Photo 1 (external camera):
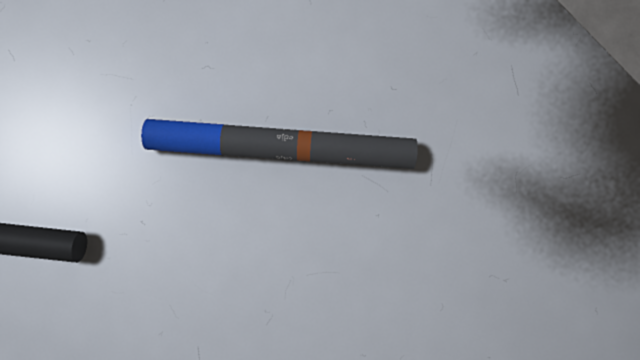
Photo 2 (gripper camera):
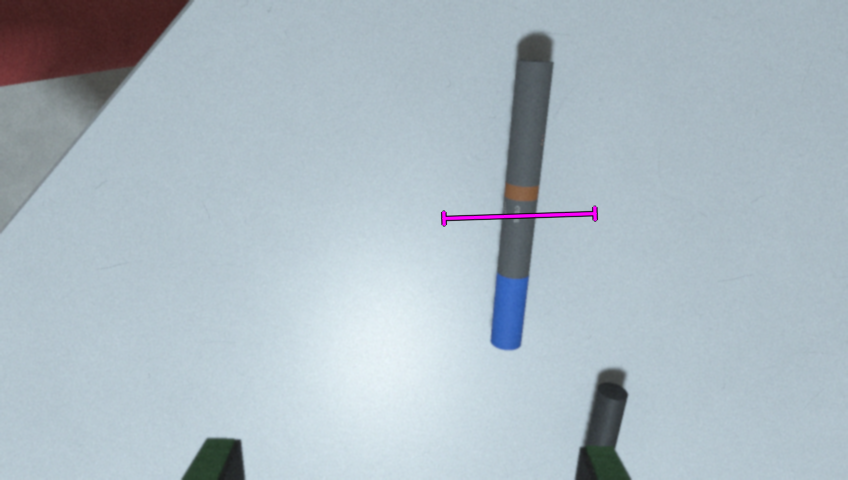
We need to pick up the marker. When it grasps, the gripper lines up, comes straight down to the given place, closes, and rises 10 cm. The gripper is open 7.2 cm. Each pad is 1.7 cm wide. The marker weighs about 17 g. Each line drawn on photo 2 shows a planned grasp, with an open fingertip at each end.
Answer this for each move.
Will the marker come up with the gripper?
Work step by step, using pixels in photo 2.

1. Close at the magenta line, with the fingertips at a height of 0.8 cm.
Open fingertips: (444, 218) and (594, 213)
Way in: clear.
The fingers overlap it by 0.8 cm from their tips.
Width at the pads: 1.6 cm
Once gripped, the pads press on it about 5° from head-on.
Weight: about 17 g
Center of mass: (519, 215), 0.0 cm horizontally from the middle of where it's gripped
The pads can hold that.
Answer: Yes
